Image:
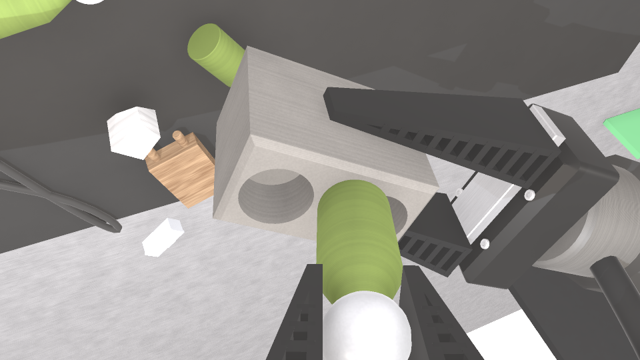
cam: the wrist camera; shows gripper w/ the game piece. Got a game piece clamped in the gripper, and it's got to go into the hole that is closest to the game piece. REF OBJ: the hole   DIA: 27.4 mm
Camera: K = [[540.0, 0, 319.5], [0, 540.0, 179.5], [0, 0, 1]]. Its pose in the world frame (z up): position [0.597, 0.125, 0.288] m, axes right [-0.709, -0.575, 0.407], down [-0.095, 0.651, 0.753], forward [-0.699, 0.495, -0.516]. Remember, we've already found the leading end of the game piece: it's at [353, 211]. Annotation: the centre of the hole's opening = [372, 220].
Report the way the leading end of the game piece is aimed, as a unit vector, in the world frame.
[-0.58, 0.14, -0.80]
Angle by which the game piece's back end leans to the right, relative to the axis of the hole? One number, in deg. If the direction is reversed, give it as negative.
-3
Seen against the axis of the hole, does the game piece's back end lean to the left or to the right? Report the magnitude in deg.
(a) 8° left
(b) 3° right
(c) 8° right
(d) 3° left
d
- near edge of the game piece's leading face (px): [346, 180]
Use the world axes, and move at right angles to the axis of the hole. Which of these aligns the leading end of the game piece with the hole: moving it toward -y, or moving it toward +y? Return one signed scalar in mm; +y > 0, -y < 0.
3.3
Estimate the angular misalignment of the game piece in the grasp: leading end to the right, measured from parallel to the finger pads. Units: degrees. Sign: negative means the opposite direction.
0
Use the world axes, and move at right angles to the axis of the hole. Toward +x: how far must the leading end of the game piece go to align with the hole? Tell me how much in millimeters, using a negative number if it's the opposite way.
-12.0
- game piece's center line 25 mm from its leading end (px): [357, 250]
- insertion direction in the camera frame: [-0.12, -0.66, 0.74]
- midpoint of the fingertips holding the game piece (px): [361, 287]
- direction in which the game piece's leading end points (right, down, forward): [0.01, -0.46, 0.89]
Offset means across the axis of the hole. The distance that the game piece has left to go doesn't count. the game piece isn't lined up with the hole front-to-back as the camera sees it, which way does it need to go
back, away from the camera
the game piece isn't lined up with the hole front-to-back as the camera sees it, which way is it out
forward, toward the camera
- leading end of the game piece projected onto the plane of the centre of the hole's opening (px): [351, 204]
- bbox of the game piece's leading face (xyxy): [318, 180, 388, 240]
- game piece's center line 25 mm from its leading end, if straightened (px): [365, 264]
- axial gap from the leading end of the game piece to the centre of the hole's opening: 3.7 mm
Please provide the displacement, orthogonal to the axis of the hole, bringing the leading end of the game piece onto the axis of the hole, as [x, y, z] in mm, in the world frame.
[-12.0, 3.3, 4.8]
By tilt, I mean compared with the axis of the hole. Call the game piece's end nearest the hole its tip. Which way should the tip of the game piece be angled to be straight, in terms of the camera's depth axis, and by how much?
Toward the camera, 16°
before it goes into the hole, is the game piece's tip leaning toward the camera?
no
